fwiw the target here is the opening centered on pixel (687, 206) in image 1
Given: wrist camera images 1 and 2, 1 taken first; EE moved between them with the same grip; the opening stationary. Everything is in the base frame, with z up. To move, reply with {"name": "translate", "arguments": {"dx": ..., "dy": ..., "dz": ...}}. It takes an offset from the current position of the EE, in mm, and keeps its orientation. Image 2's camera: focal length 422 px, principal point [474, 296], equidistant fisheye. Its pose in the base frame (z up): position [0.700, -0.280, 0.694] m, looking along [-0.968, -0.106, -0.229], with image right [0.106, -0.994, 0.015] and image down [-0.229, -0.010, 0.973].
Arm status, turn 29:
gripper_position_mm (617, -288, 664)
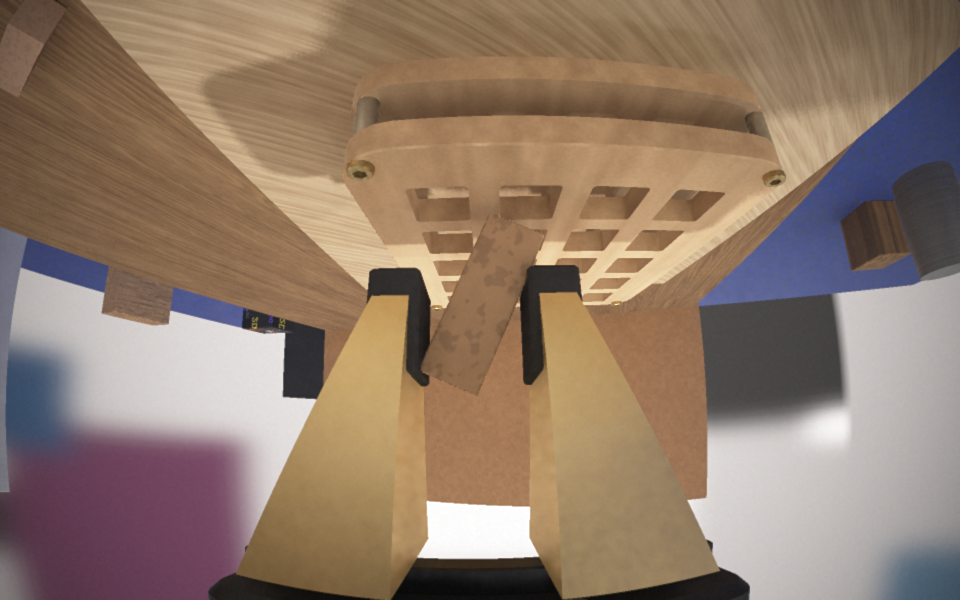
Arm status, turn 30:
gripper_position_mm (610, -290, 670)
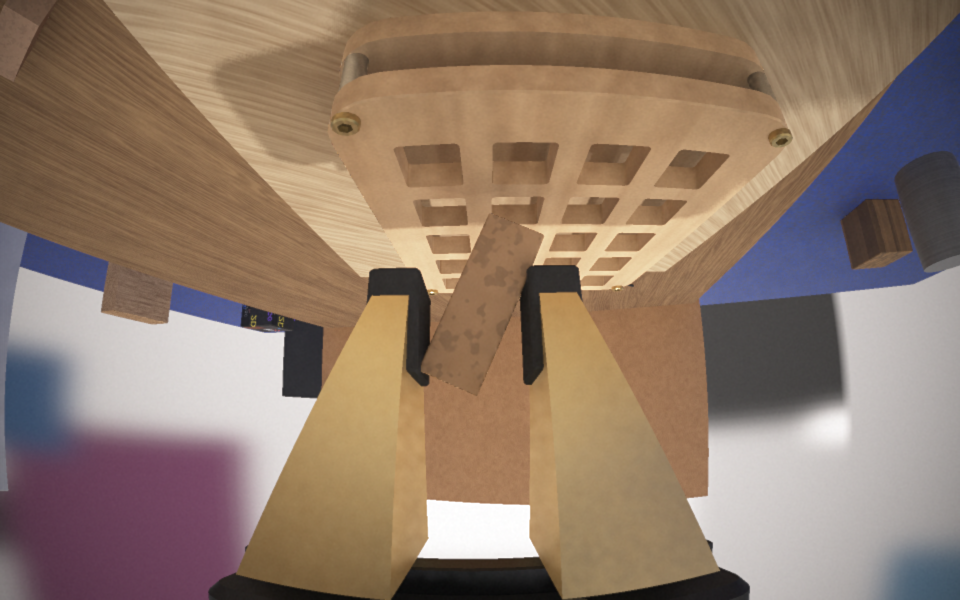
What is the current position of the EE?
(610, -290, 670)
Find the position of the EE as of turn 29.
(617, -288, 664)
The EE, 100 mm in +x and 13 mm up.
{"name": "translate", "arguments": {"dx": 100, "dy": 0, "dz": 13}}
